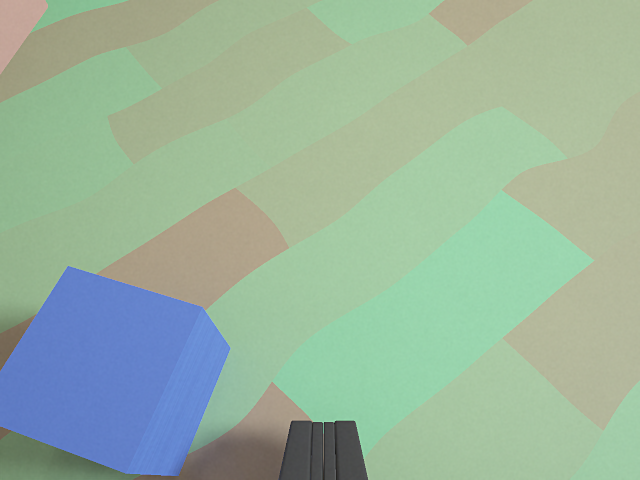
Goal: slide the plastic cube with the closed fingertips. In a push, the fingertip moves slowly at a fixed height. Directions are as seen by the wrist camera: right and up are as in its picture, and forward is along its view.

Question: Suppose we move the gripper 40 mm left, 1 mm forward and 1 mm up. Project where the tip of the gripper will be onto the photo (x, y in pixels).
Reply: [151, 442]

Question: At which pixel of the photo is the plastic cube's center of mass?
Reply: [125, 375]

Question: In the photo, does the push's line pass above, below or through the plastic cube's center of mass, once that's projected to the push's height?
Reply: Below it

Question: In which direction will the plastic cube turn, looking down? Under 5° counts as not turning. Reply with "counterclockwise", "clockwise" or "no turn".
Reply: clockwise
